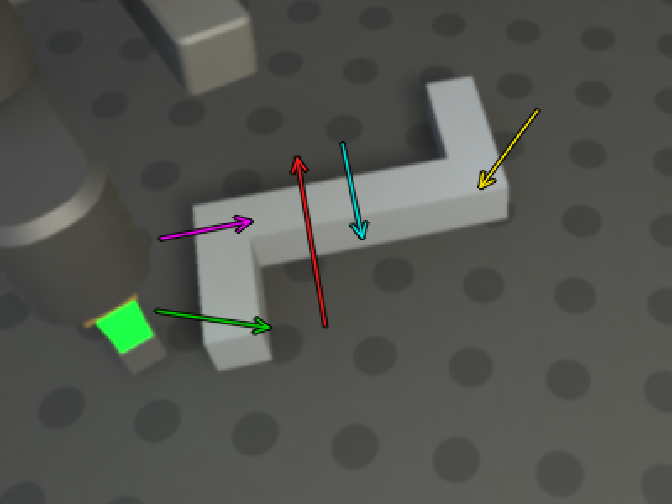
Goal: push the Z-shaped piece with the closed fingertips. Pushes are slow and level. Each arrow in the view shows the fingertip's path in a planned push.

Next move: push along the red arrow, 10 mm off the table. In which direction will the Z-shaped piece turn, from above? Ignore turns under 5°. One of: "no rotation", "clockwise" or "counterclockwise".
clockwise

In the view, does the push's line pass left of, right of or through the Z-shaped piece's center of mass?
Left of it

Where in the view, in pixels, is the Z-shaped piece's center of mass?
(354, 212)

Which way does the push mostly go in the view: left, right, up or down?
up
